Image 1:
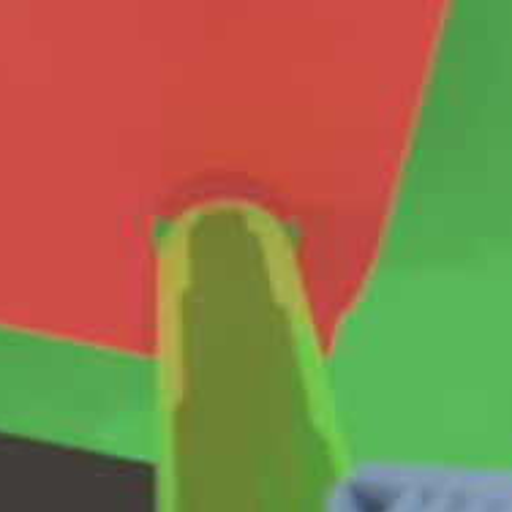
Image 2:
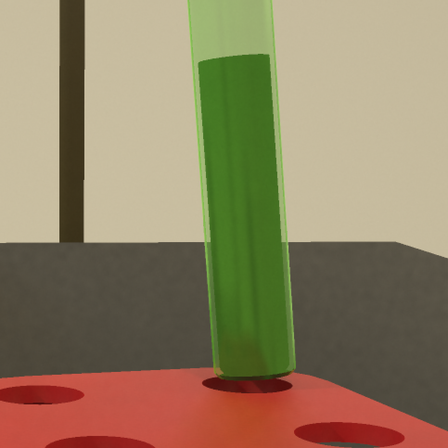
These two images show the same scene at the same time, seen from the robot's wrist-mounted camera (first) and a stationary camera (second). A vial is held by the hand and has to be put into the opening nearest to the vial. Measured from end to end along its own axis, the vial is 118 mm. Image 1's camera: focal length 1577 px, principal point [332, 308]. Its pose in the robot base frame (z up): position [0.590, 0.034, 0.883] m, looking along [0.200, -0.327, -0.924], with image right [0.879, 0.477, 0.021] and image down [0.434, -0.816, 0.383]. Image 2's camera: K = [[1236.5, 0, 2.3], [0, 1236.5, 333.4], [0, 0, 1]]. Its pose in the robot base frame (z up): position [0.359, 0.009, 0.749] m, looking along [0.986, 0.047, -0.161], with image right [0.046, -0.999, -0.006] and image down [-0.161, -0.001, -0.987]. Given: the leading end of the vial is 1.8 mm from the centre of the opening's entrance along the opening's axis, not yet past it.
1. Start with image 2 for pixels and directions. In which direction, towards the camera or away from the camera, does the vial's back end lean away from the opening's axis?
away
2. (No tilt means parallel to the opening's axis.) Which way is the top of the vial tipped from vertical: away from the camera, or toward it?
away
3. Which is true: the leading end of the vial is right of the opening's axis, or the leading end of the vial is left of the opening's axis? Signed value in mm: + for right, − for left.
2
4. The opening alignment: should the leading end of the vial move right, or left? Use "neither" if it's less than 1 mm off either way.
left
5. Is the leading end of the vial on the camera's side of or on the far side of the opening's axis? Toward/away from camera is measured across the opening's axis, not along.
far side
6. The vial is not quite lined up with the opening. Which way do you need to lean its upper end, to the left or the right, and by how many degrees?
To the right, 5°
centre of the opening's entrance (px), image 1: [223, 240]
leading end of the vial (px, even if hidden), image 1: [225, 262]
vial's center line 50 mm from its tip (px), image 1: [246, 421]
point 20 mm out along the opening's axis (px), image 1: [216, 300]
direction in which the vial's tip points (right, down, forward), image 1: [-0.10, -0.33, 0.94]
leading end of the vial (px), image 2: [255, 374]
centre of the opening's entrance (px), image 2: [246, 384]
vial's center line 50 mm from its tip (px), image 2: [238, 134]
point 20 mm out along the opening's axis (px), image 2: [249, 289]
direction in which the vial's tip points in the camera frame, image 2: [0.09, 0.99, 0.11]
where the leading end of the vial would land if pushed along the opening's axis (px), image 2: [254, 382]
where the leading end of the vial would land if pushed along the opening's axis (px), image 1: [226, 257]
